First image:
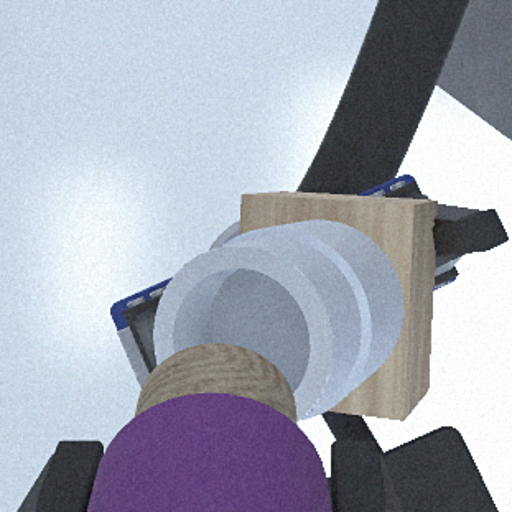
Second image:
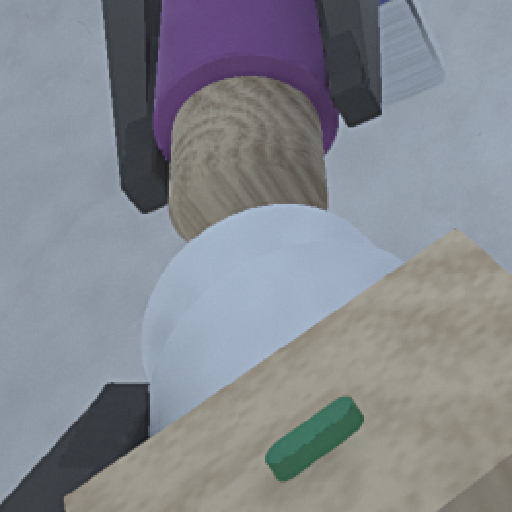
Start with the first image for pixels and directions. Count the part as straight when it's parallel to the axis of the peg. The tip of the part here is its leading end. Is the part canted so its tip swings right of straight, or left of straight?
Left
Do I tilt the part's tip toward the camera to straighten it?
No.
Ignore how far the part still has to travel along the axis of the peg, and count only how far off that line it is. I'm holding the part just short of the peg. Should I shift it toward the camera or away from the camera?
I should shift it toward the camera.
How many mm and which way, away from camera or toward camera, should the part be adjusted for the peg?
0.8 mm toward the camera.
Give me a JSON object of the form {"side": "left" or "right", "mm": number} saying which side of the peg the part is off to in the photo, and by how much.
{"side": "right", "mm": 3.5}
